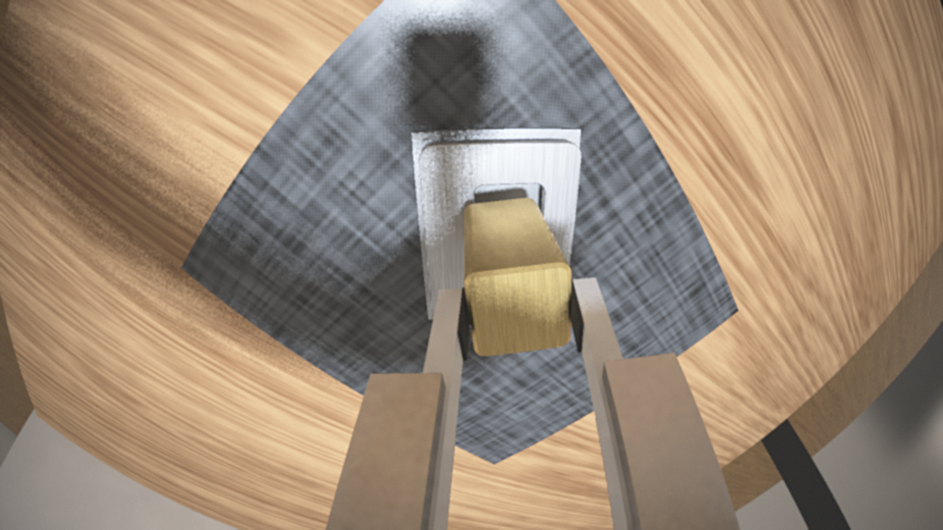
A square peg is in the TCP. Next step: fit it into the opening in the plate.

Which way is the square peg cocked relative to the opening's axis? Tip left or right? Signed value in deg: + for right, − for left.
+1
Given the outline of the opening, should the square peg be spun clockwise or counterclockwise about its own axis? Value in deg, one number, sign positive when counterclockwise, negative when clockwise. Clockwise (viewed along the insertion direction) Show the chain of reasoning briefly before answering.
Across its tip, its midline runs from (470, 237) to (535, 229)
Matched to the opening, that would run from (470, 234) to (535, 232)
So it's rolled about 6° counterclockwise
Final answer: -6
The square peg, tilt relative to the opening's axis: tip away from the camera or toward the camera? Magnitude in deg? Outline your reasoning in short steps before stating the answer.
Tip at (502, 233)
50 mm back along its center line: (516, 291)
If it were straight, that would be at (524, 302)
The difference has a component of 12.2 px toward the camera
At about 2.35 px/mm, that's 12.2 / 2.35 = 5.2 mm
Its tail end leans asin(5.2 / 50) = 6° that way, so its tip points away from the camera
Final answer: Away, 6 degrees
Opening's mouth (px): (509, 217)
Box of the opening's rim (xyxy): [474, 183, 545, 249]
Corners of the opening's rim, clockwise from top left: (474, 186), (545, 183), (540, 245), (475, 249)
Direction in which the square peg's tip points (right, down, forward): [-0.02, -0.45, 0.89]
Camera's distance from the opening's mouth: 18.4 cm
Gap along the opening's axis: 10.7 mm
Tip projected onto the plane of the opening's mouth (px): (499, 222)
